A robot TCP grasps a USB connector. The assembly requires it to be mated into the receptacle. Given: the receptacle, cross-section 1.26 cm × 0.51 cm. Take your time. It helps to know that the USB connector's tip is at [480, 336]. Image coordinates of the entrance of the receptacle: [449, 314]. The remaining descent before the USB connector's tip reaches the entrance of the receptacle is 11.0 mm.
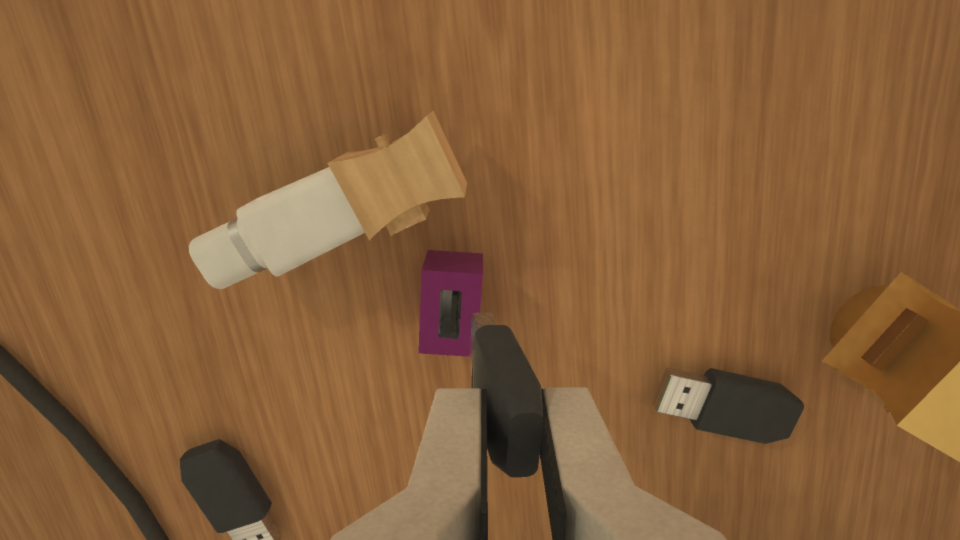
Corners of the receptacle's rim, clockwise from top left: [440, 289], [461, 291], [459, 339], [438, 337]
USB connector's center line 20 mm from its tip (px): [499, 383]
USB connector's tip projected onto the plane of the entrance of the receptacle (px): [480, 316]

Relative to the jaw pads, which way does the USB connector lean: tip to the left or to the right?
Left
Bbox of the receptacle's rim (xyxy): [438, 289, 461, 339]
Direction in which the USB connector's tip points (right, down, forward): [-0.18, -0.33, 0.93]

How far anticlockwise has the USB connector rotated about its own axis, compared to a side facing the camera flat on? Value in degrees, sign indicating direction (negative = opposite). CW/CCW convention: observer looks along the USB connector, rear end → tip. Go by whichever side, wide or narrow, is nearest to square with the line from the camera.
-23

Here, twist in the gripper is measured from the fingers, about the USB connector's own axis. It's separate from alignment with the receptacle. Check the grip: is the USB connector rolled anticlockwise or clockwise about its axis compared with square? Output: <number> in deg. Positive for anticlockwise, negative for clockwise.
-4
